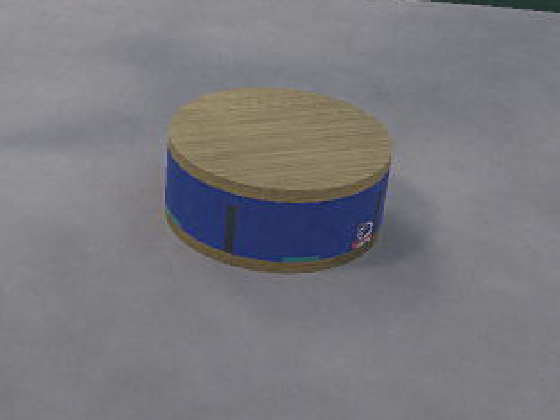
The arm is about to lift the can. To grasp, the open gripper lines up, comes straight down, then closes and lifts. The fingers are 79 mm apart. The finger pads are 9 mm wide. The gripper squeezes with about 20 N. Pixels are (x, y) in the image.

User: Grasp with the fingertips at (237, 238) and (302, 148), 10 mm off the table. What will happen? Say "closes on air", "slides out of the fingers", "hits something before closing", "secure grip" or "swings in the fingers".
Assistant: hits something before closing
